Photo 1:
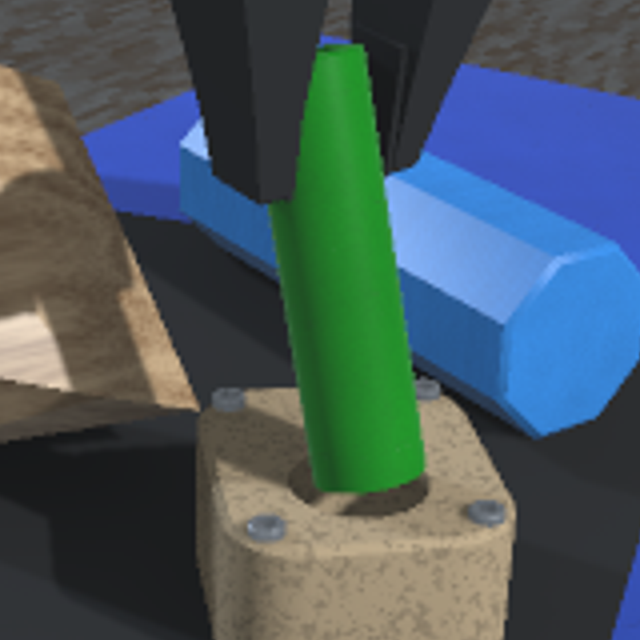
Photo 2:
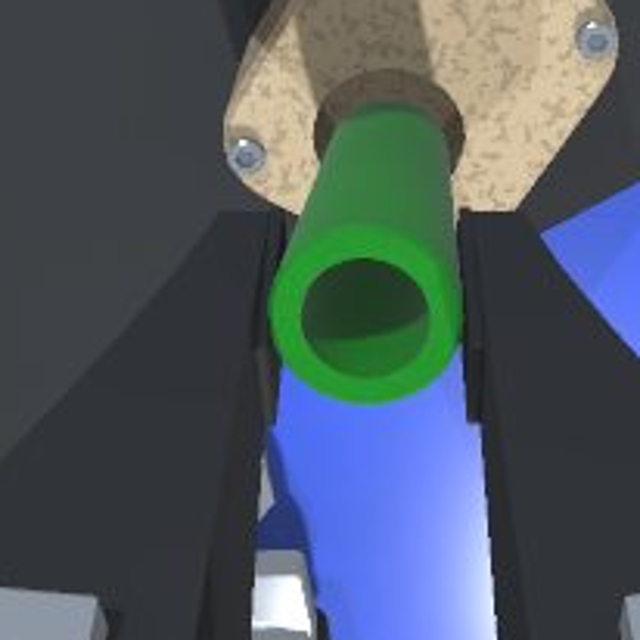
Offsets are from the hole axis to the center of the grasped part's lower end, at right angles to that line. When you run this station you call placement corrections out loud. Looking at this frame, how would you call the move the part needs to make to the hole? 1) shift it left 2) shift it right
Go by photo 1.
1

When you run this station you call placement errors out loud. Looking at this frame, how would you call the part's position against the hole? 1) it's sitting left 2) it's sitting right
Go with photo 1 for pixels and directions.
2

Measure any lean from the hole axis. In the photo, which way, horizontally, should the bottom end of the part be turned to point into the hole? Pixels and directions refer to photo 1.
Left

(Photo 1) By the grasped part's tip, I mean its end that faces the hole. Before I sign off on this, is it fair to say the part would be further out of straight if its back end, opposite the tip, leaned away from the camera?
Yes

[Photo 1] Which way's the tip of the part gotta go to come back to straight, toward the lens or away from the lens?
Away

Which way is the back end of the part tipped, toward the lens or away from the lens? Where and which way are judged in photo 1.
Away from the lens

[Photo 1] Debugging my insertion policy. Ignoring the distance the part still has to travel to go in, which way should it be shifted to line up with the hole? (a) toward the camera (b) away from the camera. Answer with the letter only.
b
